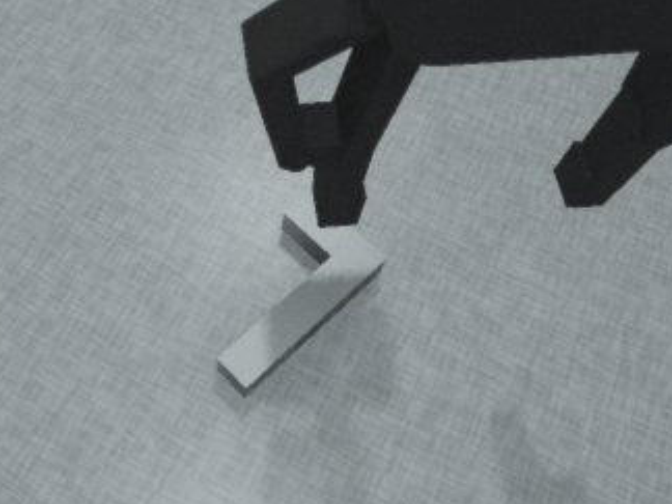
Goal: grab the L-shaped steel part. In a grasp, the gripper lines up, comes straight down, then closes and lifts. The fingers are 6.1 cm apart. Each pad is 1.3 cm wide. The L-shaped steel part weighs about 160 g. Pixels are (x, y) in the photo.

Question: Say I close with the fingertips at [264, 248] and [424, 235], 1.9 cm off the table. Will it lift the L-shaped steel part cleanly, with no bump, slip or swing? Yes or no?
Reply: No
